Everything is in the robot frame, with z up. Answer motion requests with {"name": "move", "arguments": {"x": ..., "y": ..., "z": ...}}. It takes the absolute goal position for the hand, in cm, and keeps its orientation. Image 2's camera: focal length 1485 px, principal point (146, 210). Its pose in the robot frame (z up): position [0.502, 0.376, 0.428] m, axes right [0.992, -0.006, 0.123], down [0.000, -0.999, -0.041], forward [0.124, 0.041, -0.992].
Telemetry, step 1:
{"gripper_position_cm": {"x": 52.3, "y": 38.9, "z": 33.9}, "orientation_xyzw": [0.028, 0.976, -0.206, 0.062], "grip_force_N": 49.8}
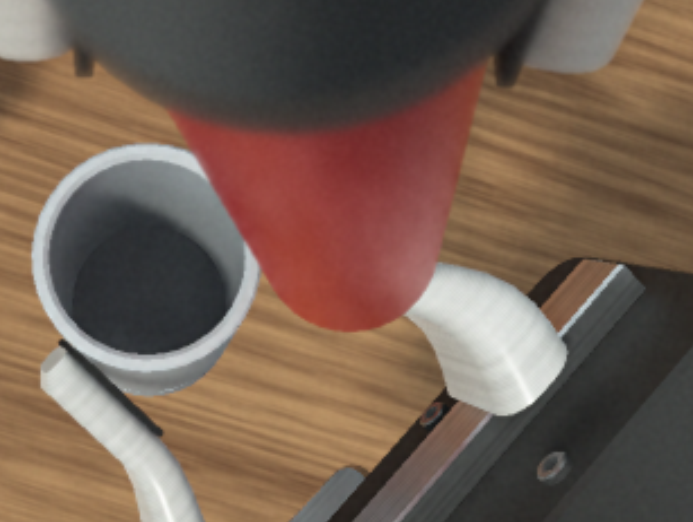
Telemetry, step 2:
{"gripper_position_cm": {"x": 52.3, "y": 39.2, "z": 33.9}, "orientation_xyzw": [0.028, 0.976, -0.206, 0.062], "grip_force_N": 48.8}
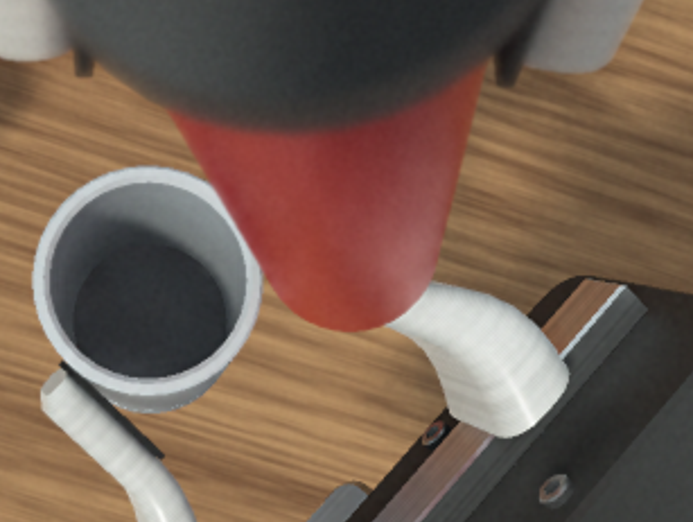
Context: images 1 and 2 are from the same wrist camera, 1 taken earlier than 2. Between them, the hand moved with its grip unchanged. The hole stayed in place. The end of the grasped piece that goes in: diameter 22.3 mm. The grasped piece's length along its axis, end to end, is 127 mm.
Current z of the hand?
33.9 cm

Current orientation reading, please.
[0.028, 0.976, -0.206, 0.062]
